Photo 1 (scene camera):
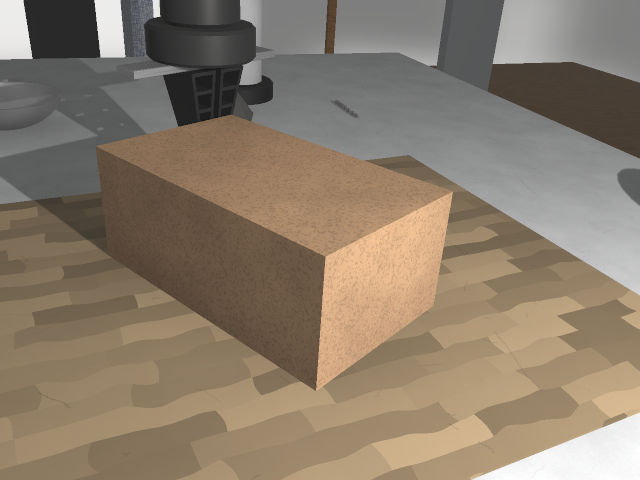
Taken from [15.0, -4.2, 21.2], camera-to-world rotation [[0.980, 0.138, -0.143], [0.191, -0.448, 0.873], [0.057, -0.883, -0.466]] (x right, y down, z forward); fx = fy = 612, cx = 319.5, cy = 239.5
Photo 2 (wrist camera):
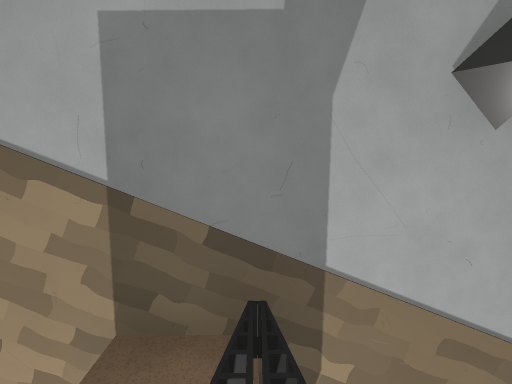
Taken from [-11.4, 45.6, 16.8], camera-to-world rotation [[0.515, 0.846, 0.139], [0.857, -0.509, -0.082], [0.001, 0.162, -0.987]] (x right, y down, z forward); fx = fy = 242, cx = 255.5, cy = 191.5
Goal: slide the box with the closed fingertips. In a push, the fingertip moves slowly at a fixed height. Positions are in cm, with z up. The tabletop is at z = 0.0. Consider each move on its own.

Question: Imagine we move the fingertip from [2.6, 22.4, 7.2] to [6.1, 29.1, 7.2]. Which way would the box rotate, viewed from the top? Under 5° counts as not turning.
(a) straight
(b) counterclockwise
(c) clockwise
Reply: a

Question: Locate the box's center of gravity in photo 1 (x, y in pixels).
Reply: [265, 226]

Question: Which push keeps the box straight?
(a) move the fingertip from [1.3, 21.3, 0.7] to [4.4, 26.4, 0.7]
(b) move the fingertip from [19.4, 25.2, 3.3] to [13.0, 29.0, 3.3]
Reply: (a)

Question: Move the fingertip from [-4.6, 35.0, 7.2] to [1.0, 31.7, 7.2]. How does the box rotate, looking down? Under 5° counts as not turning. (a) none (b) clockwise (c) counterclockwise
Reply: a

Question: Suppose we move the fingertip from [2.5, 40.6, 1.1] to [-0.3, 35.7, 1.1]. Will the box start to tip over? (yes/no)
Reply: no

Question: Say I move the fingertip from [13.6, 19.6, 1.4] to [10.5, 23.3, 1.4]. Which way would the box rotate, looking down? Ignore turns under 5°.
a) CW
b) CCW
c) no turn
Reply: c

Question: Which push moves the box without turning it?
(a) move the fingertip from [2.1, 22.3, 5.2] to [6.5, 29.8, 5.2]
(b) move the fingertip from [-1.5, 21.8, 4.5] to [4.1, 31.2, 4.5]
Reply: (a)

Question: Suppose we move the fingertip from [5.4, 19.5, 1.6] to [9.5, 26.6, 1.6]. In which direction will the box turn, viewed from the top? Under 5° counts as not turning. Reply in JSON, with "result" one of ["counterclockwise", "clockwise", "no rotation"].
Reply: {"result": "counterclockwise"}

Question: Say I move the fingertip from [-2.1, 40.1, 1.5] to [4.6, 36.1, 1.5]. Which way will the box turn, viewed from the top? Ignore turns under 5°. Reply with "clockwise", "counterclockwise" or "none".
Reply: clockwise

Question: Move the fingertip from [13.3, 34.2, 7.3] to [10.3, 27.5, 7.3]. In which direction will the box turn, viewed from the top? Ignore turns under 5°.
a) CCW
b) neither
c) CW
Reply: c

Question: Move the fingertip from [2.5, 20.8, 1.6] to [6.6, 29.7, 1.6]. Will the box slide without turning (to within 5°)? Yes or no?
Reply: Yes

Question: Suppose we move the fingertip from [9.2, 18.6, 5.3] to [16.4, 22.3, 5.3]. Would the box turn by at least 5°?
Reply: Yes.

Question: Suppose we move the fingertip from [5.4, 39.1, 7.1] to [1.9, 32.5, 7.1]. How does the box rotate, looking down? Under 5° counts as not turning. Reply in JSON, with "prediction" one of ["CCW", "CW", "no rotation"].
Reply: {"prediction": "CCW"}
